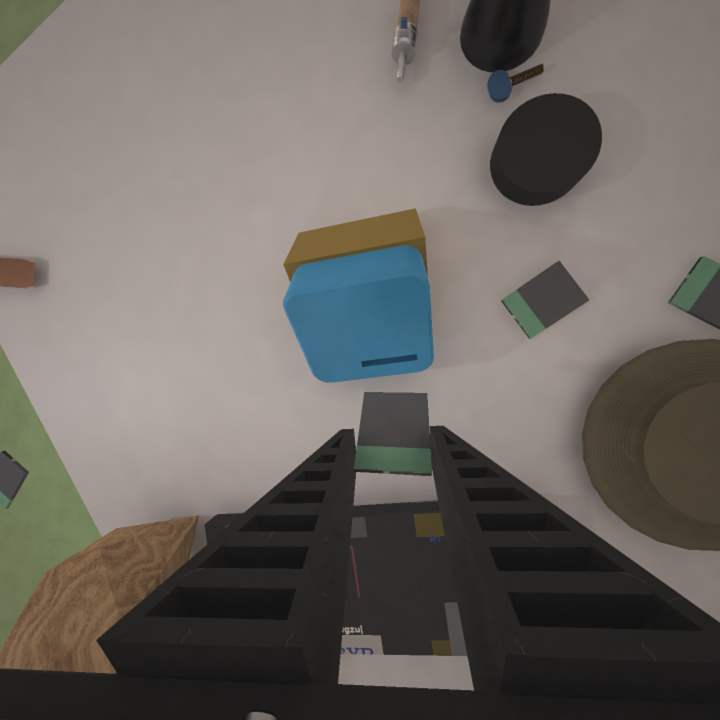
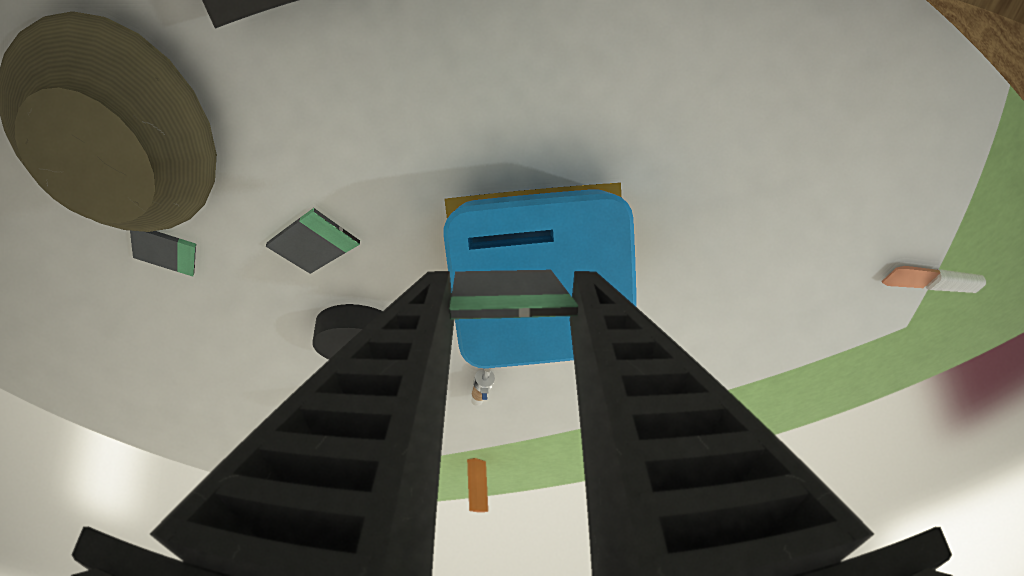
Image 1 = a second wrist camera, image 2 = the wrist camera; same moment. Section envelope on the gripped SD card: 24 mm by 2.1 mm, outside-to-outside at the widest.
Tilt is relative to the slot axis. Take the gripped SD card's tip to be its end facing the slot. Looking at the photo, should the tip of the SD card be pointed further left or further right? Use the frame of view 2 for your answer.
It should be pointed further right.

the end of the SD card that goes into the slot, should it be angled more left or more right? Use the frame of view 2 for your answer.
right

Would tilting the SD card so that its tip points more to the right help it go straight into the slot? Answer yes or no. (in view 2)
yes

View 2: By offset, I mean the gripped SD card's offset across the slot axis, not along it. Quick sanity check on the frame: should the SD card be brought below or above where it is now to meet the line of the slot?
Above

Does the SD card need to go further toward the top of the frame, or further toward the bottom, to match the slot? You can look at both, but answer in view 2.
Further toward the top

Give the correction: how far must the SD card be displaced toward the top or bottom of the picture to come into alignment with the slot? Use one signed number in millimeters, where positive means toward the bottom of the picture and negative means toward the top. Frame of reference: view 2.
-4.8 mm

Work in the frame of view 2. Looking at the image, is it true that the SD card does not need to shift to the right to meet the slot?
No

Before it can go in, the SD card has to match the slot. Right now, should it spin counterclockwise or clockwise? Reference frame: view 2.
counterclockwise

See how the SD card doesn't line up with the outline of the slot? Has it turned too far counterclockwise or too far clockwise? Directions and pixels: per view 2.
clockwise
